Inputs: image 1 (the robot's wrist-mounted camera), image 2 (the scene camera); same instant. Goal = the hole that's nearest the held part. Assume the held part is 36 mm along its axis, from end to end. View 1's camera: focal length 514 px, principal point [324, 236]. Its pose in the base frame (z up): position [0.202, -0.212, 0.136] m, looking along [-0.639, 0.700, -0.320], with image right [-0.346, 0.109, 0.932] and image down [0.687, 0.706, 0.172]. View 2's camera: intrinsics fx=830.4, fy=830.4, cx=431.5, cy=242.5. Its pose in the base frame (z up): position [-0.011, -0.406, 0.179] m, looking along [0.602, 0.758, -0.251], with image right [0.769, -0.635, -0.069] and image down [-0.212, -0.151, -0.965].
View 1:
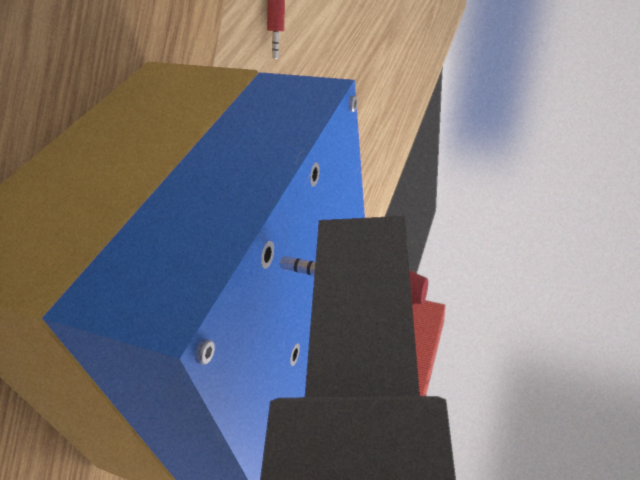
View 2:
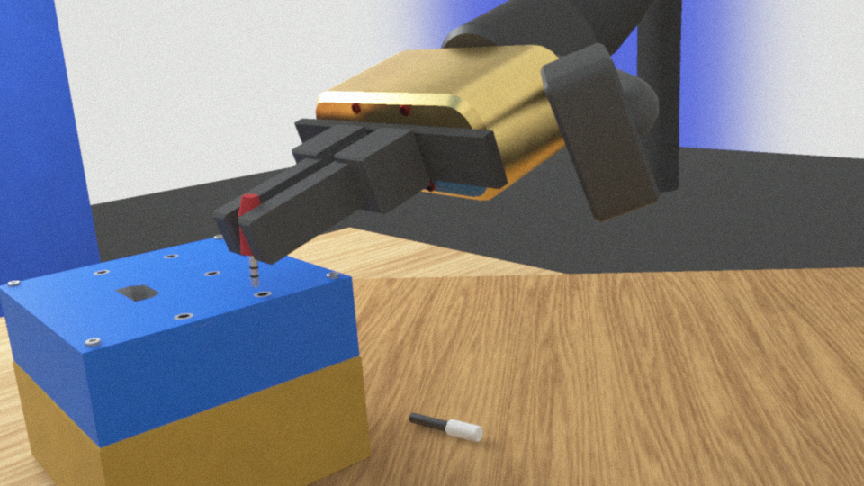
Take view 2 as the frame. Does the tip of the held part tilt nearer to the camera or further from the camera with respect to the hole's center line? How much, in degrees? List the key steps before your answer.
If it were straight, the held part would be seen about 74° from end-on
It's seen about 72° from end-on
Its tail end leans 74 - 72 = 2° nearer to the camera, so its tip points further from the camera
Answer: Further, 2 degrees
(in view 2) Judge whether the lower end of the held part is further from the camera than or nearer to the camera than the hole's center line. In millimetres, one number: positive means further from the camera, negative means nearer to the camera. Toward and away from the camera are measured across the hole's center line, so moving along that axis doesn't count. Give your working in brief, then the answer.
View 2: tip at [255, 286], hole at [262, 294]
View 1: tip at [282, 262], hole at [267, 254]
Let g be the gap along the axis, d the offset away from view 2's camera, and s the offset to the right in view 2
s ≈ -2.6 mm
In view 2 it looks 3.3 mm out along the axis: 0.96 g + 0.29 d = 3.3
In view 1 it looks 1.1 mm across the axis (down is positive): 0.91 d + 0.42 s = 1.1
Solving: g = 2.7 mm, d = 2.4 mm
Answer: +2.4
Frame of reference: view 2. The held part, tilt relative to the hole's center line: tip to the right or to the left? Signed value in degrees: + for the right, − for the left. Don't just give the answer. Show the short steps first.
Tip at [255, 286]
30 mm back along its center line: [250, 212]
If it were straight, that would be at [245, 212]
The difference has a component of 5.5 px to the right
At about 2.67 px/mm, that's 5.5 / 2.67 = 2.1 mm
Its tail end leans asin(2.1 / 30) = 4° that way, so its tip points to the left
Answer: -4
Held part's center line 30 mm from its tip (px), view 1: [396, 285]
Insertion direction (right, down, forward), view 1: [-0.93, -0.17, 0.32]
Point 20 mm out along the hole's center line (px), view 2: [256, 244]
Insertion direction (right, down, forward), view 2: [0.07, 0.97, 0.25]
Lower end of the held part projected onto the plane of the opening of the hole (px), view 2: [255, 293]
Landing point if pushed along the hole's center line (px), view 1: [272, 260]
